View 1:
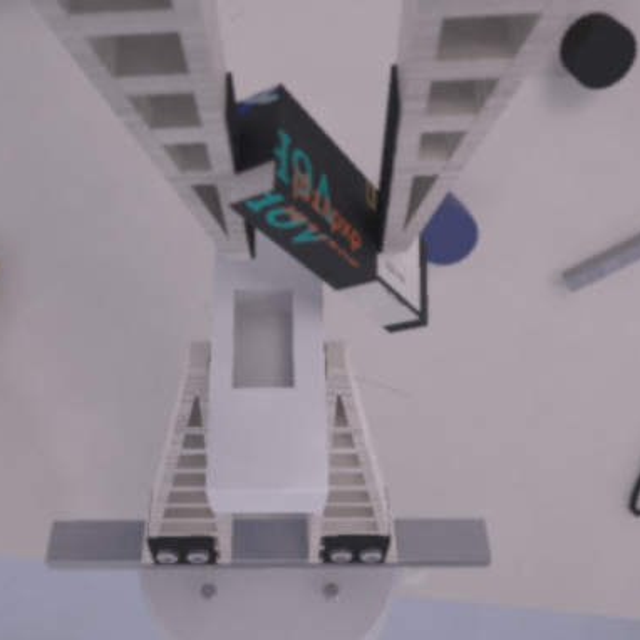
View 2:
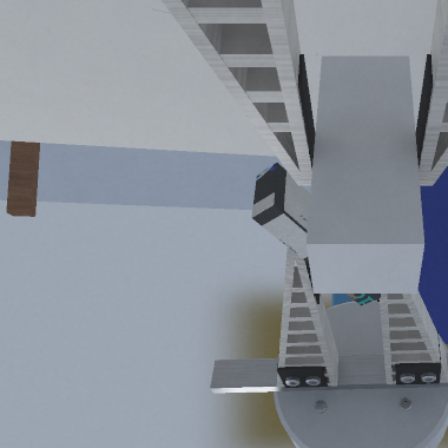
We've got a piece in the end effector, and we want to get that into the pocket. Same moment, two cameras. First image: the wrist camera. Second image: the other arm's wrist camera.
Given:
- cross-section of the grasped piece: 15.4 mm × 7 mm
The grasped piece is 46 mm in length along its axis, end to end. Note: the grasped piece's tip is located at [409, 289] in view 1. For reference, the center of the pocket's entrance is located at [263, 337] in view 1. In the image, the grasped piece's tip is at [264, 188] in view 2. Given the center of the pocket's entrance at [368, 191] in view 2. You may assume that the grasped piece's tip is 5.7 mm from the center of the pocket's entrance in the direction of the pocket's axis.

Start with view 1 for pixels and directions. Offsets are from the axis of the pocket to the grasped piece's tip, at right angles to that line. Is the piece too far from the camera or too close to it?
Too far from the camera, by 11.1 mm.
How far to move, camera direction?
11.1 mm toward the camera.
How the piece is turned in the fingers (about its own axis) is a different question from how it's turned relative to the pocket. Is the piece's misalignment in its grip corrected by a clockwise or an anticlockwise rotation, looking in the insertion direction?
Anticlockwise
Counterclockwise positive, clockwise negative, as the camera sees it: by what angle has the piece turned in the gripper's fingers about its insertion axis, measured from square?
-4°
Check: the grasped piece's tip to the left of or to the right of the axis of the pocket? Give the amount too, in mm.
23.6 mm right
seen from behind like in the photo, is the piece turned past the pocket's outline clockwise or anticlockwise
clockwise
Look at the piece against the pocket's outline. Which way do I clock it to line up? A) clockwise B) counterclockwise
B
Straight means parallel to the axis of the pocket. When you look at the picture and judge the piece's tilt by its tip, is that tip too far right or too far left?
The tip is too far right.
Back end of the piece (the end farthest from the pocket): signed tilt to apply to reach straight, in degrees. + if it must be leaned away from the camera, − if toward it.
9°
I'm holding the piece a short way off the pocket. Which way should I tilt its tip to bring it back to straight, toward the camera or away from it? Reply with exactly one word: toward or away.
toward
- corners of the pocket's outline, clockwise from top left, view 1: [233, 290], [293, 290], [294, 388], [232, 388]
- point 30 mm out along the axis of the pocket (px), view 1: [260, 243]
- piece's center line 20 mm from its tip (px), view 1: [354, 237]
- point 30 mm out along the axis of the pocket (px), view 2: [367, 269]
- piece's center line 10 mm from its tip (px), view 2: [291, 212]
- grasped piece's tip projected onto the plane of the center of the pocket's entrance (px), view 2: [260, 171]
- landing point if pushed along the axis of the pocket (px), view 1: [403, 304]
